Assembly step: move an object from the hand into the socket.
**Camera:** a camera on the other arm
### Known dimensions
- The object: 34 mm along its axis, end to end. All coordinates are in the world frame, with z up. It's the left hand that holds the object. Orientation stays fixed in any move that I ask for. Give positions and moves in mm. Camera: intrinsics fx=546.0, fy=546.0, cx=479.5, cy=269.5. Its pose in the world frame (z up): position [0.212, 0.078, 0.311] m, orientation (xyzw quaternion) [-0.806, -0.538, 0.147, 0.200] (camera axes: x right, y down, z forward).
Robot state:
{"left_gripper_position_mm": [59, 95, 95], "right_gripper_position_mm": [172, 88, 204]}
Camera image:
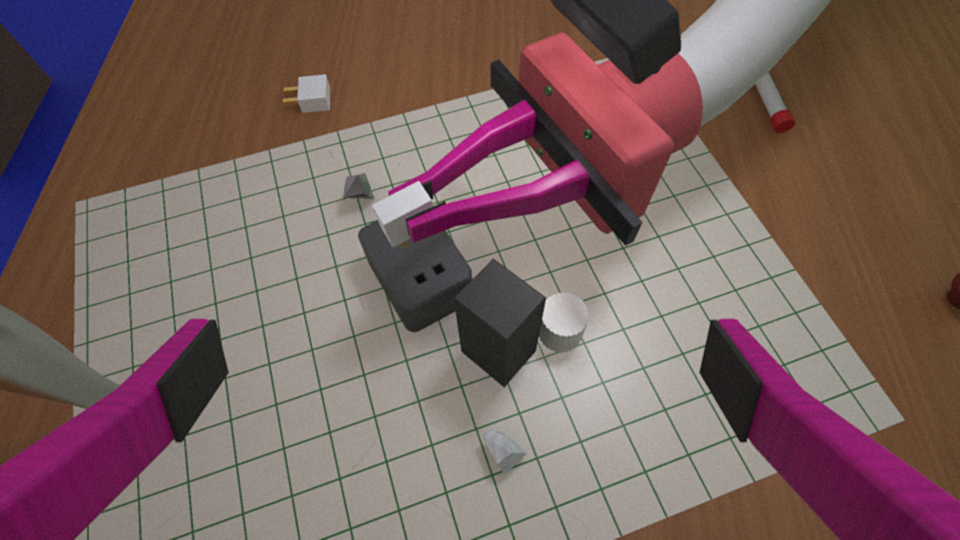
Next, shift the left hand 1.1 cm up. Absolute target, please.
[59, 95, 106]
